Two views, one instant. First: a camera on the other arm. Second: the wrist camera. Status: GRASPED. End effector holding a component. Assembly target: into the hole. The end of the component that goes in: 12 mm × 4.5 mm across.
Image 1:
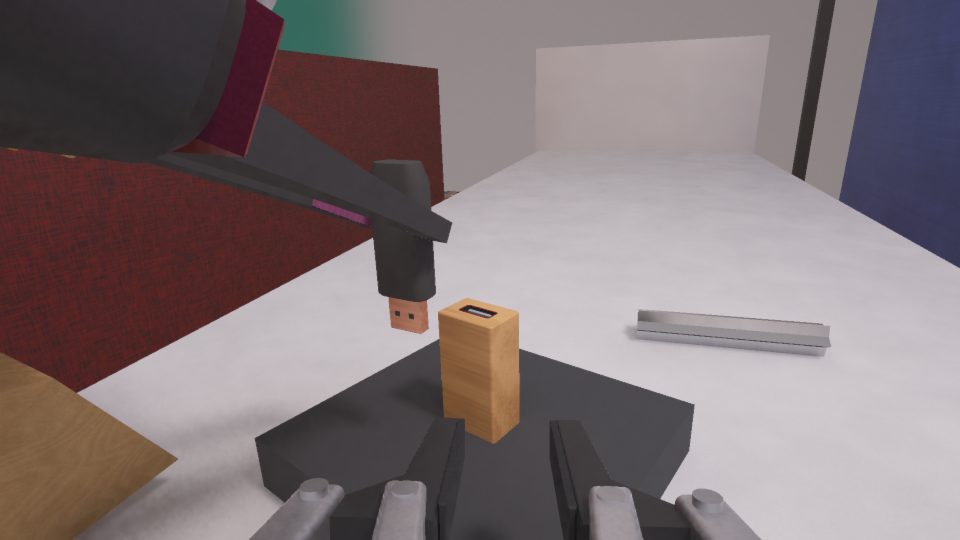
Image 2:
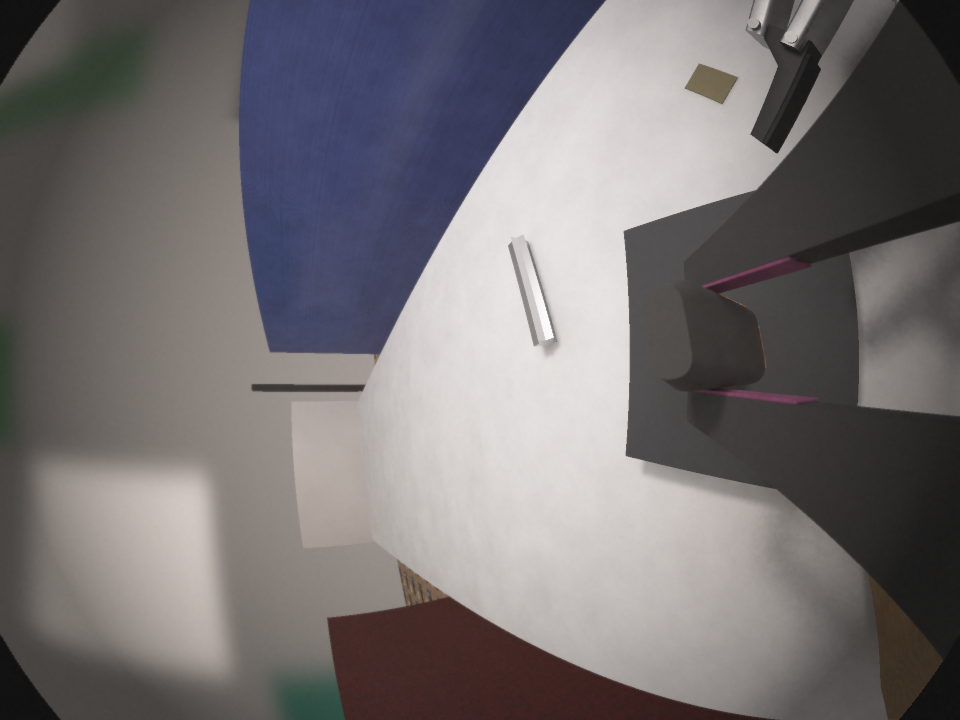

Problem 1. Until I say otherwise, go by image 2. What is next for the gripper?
Roll the component 10° clockwise, as seen from its tail end. Move the component 2.4 mm toward the top of the picture and 26.7 mm to the far side. Then guide it straight in.
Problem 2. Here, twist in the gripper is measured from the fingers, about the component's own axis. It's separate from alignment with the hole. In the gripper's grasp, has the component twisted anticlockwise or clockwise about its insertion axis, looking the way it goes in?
Anticlockwise
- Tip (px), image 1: (409, 328)
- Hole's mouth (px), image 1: (478, 311)
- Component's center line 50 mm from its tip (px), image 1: (397, 172)
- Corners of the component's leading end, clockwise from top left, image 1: (390, 327), (398, 322), (429, 329), (421, 334)
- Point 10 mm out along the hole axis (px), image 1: (477, 284)
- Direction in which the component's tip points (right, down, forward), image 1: [0.03, 0.95, 0.33]
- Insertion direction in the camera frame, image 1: [0.03, 0.95, 0.32]
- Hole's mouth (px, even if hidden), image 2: (683, 326)
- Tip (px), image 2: (756, 348)
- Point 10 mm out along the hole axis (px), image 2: (668, 323)
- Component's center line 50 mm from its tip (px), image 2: (675, 333)
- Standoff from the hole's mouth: 1.2 mm
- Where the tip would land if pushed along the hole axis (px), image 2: (757, 348)
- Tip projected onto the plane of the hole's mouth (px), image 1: (410, 332)
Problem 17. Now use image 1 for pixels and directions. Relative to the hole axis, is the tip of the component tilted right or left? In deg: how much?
0°
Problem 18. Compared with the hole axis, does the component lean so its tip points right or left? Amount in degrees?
0°
